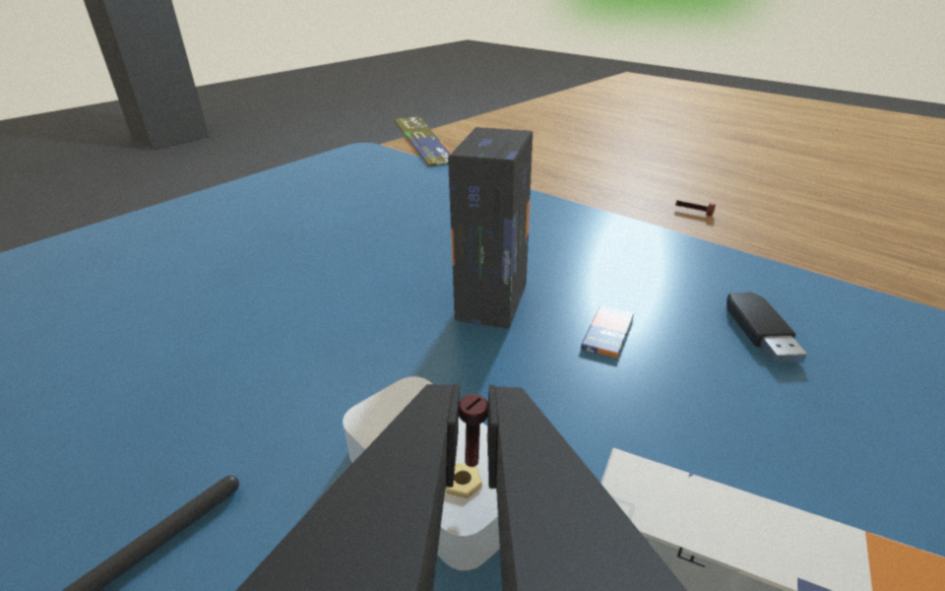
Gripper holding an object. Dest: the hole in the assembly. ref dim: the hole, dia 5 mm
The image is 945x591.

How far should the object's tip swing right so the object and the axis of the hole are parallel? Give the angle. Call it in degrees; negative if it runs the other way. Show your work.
Tip at [471, 461]
20 mm back along its center line: [473, 410]
If it were straight, that would be at [470, 408]
The difference has a component of 2.8 px right
At about 3.97 px/mm, that's 2.8 / 3.97 = 0.7 mm
Its top leans asin(0.7 / 20) = 2° that way, so its tip points left
Answer: 2

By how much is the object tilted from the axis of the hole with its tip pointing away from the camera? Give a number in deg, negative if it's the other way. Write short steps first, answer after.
If it were straight, the object would be seen about 40° from end-on
It's seen about 38° from end-on
Its top leans 40 - 38 = 2° toward the camera, so its tip points away from the camera
Answer: 2
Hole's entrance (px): [462, 477]
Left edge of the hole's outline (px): [453, 477]
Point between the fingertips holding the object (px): [473, 410]
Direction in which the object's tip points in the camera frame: [-0.02, 0.82, 0.58]
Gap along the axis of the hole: 6.8 mm
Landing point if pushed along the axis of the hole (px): [472, 478]
